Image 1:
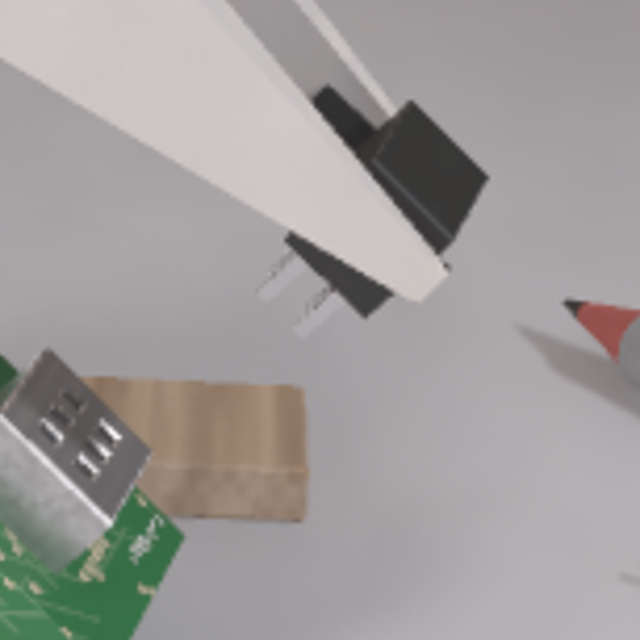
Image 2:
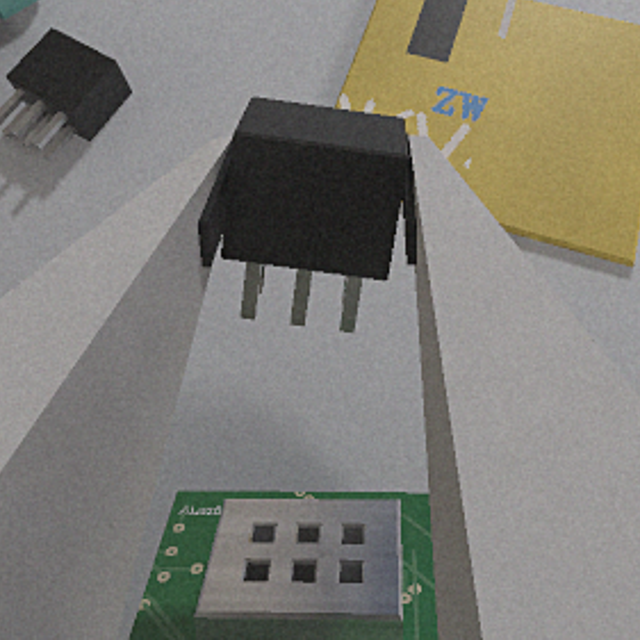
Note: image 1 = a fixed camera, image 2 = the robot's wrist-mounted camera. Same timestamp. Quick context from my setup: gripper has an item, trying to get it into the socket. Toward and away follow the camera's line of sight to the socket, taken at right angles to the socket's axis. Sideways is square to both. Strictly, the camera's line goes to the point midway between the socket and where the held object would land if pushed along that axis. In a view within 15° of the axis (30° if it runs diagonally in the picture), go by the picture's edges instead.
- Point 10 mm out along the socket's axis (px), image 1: [145, 372]
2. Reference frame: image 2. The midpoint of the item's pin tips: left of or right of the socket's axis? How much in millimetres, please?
0.6 mm right
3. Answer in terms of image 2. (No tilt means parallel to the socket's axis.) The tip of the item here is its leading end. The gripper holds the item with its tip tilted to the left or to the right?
The tip is tilted to the left.
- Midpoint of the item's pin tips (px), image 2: [300, 308]
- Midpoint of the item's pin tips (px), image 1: [294, 291]
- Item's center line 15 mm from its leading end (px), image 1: [394, 203]
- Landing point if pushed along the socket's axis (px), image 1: [108, 461]
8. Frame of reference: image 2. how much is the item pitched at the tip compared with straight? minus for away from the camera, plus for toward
-2°
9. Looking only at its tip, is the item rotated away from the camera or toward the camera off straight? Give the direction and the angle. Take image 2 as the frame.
Away from the camera, 2°
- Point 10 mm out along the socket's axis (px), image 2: [302, 475]
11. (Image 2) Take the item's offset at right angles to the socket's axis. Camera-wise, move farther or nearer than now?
Nearer
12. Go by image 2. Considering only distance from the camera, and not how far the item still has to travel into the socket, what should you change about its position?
Move it closer to the camera
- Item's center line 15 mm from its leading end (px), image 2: [317, 177]
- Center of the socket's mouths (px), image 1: [79, 432]
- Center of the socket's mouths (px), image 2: [305, 551]
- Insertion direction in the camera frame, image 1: [-0.73, 0.61, 0.30]
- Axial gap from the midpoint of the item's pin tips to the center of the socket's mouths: 27.7 mm
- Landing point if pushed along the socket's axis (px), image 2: [309, 521]
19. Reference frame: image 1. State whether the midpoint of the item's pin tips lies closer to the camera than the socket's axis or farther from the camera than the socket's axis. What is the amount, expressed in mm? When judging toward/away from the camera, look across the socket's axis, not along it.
0.4 mm farther
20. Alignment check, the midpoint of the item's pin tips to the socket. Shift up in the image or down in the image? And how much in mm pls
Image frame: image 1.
4.1 mm up
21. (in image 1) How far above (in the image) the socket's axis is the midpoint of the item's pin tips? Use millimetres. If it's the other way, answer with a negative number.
-4.1
